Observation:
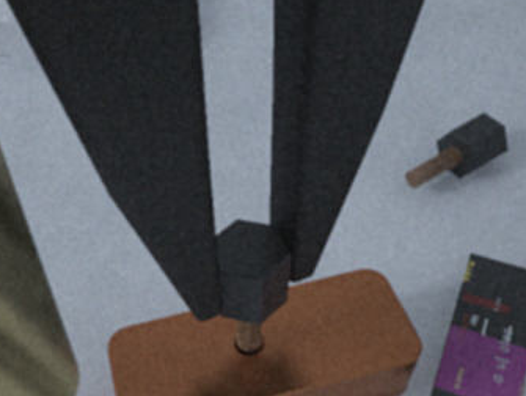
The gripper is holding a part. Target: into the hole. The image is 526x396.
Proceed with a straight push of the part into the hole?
Yes. It's lined up and straight, so push it straight in.
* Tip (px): (249, 340)
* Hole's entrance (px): (249, 342)
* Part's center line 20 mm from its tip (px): (248, 302)
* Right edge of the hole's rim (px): (263, 342)
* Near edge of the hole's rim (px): (249, 354)
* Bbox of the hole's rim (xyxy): [236, 331, 262, 354]
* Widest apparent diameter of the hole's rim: 27 px
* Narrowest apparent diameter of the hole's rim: 23 px
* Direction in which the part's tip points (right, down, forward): [0.04, 0.62, 0.78]
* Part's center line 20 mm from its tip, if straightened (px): (248, 302)
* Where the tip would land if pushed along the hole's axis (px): (249, 342)
